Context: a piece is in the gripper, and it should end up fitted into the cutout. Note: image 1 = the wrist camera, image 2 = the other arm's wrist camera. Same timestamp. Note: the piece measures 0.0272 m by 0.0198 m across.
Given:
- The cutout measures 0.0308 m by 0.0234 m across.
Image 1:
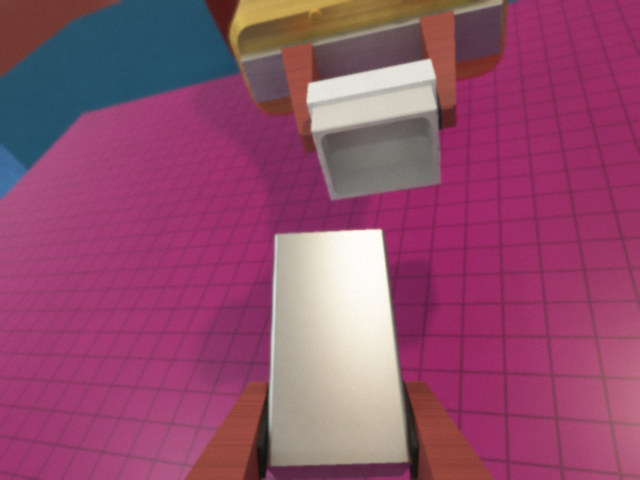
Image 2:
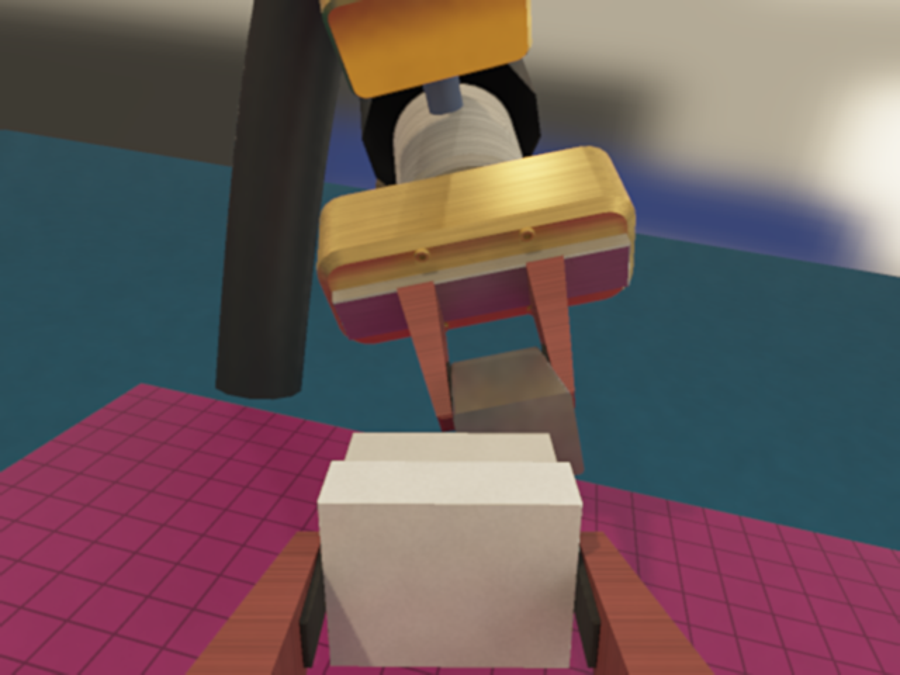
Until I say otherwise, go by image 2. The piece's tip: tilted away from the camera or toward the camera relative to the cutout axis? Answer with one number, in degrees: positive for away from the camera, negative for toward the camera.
-9
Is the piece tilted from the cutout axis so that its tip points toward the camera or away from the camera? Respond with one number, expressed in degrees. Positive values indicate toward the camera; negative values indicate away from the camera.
9
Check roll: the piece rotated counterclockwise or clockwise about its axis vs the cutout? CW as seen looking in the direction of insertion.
clockwise
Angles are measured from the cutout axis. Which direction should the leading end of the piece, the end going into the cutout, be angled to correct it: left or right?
left
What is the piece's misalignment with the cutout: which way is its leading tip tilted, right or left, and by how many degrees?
Right, 2 degrees
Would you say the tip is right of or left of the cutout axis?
right
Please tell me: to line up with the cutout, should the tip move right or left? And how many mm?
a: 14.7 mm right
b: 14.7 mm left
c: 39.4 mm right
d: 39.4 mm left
b
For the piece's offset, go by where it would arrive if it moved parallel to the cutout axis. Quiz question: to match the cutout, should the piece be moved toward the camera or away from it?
Toward it
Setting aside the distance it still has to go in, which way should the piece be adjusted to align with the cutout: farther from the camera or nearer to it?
Nearer
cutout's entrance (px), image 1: [379, 159]
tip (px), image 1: [330, 253]
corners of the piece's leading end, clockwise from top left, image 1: [274, 234], [384, 230], [379, 270], [282, 274]
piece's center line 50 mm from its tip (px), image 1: [338, 462]
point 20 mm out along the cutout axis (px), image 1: [383, 206]
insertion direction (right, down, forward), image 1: [0.03, -0.74, 0.67]
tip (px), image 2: [519, 444]
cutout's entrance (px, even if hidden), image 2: [451, 497]
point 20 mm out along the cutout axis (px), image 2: [451, 444]
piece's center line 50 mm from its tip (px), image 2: [500, 387]
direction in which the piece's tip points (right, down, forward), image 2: [0.01, 0.19, -0.98]
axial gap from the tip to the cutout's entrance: 29.5 mm
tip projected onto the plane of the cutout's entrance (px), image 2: [533, 522]
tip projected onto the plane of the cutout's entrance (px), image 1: [331, 180]
